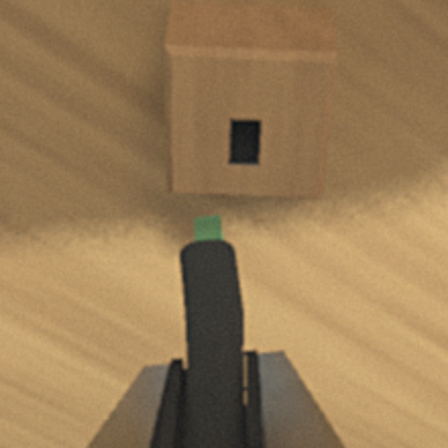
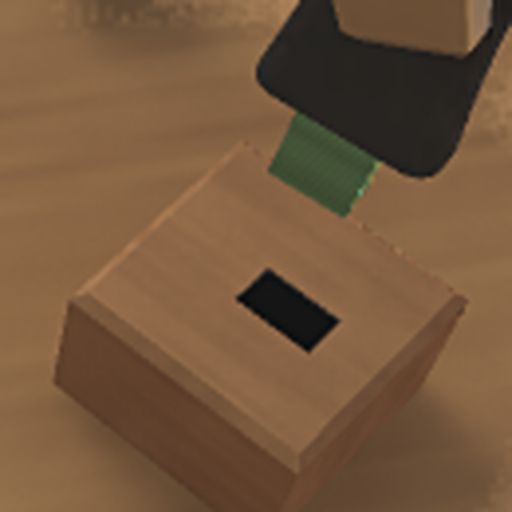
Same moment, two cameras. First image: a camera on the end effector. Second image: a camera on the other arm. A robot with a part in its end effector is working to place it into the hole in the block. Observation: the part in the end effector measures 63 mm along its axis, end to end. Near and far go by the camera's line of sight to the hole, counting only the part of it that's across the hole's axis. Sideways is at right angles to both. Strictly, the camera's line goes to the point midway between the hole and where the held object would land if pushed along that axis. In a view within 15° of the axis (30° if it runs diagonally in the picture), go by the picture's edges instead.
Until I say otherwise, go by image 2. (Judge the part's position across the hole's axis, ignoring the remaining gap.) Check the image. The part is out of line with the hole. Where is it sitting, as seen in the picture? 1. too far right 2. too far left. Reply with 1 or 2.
2
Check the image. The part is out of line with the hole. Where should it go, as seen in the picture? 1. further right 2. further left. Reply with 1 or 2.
1
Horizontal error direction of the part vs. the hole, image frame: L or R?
L
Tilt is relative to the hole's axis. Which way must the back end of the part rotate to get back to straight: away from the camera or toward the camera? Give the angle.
Toward the camera, 3°
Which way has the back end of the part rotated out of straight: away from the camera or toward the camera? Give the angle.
Away from the camera, 3°
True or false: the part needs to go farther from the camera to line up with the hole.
True
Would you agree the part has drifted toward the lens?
Yes
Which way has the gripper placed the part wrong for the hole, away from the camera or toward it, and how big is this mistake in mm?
Toward the camera, 3.4 mm.
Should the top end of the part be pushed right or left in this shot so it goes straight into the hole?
Left.
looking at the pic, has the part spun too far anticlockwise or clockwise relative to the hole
anticlockwise
